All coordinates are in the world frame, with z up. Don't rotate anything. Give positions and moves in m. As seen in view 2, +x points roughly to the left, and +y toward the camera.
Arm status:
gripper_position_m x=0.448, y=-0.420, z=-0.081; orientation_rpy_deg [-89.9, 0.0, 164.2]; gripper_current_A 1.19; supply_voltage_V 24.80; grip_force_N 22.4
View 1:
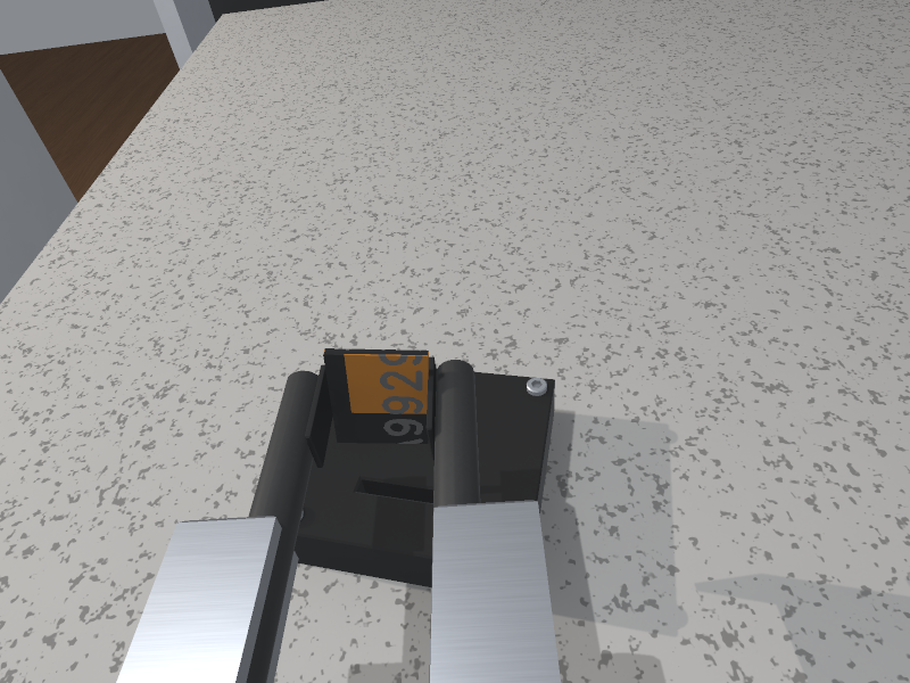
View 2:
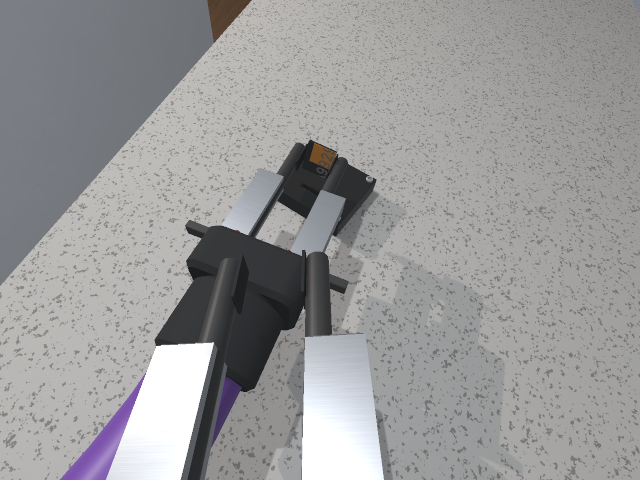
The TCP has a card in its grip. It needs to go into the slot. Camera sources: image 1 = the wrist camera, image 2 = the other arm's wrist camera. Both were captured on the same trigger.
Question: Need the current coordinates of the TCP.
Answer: x=0.448, y=-0.420, z=-0.081
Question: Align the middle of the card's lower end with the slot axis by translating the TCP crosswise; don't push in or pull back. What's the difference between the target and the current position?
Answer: x=-0.001, y=0.000, z=0.000
